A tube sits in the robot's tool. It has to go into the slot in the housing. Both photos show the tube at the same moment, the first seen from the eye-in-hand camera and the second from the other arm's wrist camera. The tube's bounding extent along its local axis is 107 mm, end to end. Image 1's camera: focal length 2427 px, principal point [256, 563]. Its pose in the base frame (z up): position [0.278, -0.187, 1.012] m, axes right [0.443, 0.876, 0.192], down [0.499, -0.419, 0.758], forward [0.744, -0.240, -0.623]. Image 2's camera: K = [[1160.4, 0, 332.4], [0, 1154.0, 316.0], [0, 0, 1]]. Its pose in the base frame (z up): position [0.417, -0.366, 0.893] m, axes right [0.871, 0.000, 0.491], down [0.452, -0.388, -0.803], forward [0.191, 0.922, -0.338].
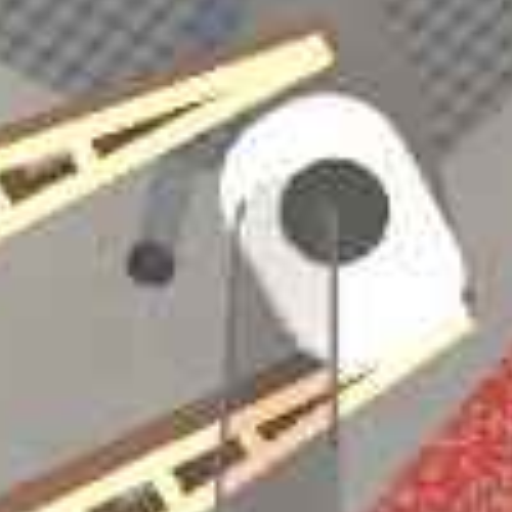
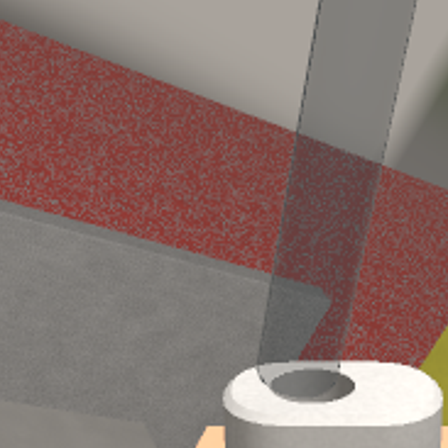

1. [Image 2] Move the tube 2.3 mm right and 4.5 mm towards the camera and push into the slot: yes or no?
No. That move goes the wrong way. Swing the tube's rear end 10 degrees left and 7 degrees away from the camera, pivoting on its tip. Move the tube 2.3 mm right and 4.5 mm away from the camera. Then push it straight in.
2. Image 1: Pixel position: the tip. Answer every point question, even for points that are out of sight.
[285, 223]
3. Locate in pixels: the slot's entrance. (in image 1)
[334, 212]
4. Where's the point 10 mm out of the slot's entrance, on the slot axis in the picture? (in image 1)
[336, 239]
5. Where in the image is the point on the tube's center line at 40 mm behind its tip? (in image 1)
[279, 434]
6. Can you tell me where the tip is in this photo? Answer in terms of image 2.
[295, 378]
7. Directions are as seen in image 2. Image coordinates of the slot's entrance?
[312, 385]
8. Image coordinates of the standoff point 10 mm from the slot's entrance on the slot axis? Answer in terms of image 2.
[312, 316]
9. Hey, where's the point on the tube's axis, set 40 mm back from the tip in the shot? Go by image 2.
[352, 82]
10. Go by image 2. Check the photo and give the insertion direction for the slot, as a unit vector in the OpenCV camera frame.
[0.00, 0.94, 0.35]
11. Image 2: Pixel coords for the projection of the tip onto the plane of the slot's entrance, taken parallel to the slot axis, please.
[295, 399]
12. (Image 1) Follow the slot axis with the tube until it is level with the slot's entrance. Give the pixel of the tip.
[285, 215]
